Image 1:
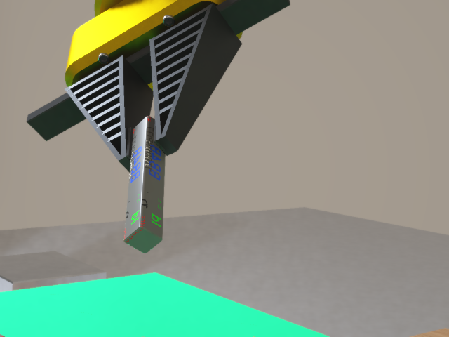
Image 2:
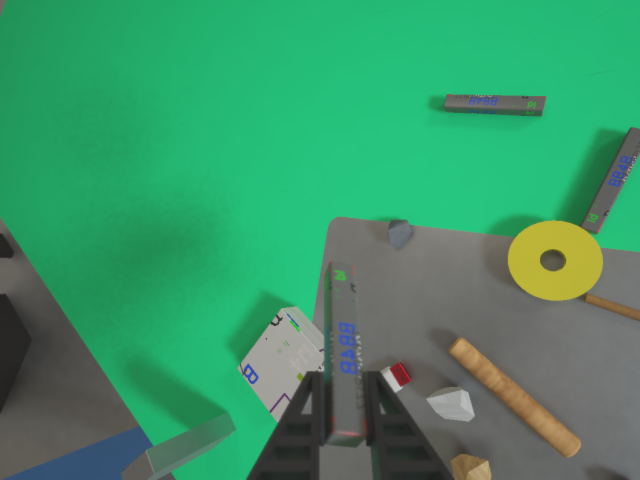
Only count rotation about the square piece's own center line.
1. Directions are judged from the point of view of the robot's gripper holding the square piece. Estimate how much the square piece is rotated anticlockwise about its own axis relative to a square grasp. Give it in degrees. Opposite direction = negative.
-15
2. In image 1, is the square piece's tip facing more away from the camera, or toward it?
toward
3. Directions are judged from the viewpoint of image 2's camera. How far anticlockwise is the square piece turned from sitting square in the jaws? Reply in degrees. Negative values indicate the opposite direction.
-15
